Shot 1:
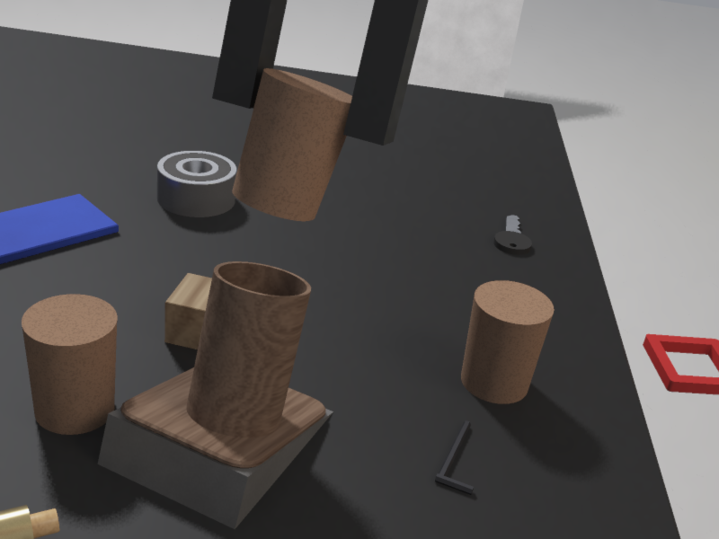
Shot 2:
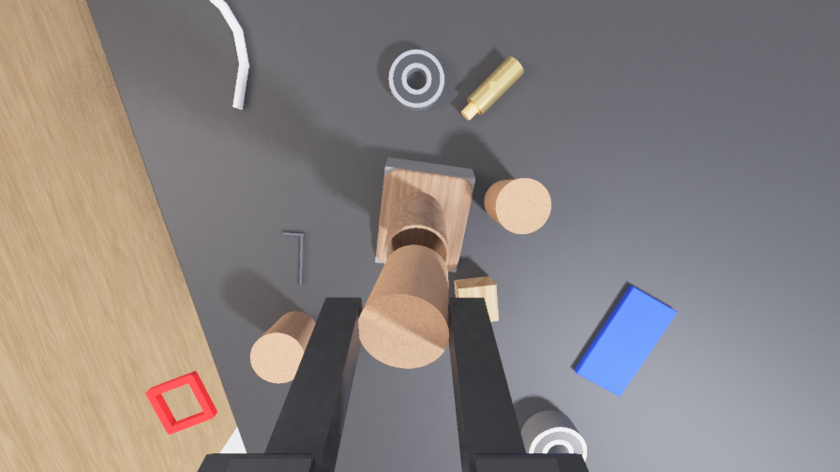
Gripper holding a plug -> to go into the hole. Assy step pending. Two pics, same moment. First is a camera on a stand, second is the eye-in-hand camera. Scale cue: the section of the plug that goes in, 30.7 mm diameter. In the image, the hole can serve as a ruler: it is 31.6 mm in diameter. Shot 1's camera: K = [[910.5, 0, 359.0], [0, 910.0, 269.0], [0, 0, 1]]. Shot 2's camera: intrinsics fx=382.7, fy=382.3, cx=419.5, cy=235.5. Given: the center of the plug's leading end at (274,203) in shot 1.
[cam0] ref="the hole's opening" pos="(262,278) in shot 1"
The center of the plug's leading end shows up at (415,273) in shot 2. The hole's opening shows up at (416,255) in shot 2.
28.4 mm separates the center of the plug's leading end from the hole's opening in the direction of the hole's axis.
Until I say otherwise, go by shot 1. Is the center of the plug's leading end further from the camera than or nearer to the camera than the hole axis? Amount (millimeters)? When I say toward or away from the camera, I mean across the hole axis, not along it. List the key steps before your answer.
Shot 1: leading end at (274,203), hole at (262,278)
Shot 2: leading end at (415,273), hole at (416,255)
Let g be the gap along the axis, d the offset away from shot 1's camera, and s the offset to the right in shot 1
s ≈ -1.7 mm
In shot 1 it looks 25.5 mm out along the axis: 0.95 g + 0.31 d = 25.5
In shot 2 it looks 8.3 mm out along the axis: 0.46 g + 0.84 d + 0.28 s = 8.3
Solving: g = 28.5 mm, d = -5.2 mm
Final answer: 5.2 mm nearer
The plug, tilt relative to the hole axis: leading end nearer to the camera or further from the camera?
further
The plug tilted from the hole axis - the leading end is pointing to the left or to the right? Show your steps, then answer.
Leading end at (274,203)
30 mm back along its center line: (301,119)
If it were straight, that would be at (292,116)
The difference has a component of 8.9 px to the right
At about 3.08 px/mm, that's 8.9 / 3.08 = 2.9 mm
Its tail end leans asin(2.9 / 30) = 6° that way, so its leading end points to the left
Final answer: left
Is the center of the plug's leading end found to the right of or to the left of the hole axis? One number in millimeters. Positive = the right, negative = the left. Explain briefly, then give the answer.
Leading end at (274,203), hole at (262,278)
Gap along the axis ≈ 28.4 mm
Pushed straight in, it lands at (257,282)
Its miss has a component of 5.0 px to the left
Scale that way ≈ 2.9 px/mm
Offset = 5.0 / 2.9 = 1.7 mm
Final answer: -1.7
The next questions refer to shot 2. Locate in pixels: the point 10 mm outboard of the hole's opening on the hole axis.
(416,264)
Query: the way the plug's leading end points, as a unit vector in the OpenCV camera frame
[0.10, -0.42, 0.90]
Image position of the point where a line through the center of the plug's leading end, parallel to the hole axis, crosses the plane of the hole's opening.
(416,245)
